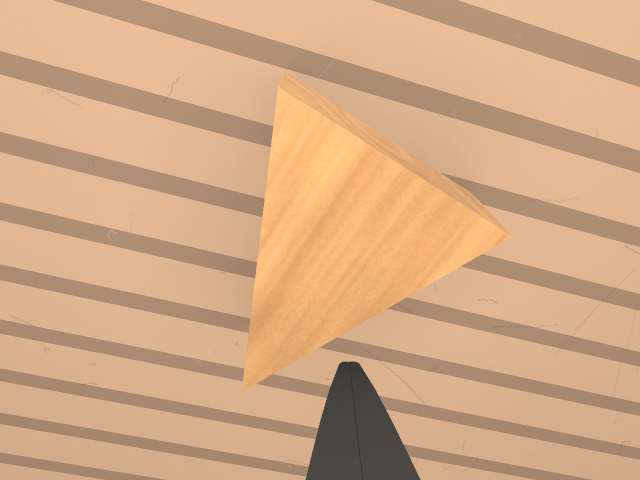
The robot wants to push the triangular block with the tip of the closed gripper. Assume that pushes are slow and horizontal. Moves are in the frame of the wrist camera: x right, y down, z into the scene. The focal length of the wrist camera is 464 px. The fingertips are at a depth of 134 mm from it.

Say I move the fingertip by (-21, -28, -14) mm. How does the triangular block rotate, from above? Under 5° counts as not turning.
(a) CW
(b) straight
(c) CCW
a

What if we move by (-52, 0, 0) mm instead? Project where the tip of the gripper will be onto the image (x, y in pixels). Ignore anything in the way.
(167, 365)
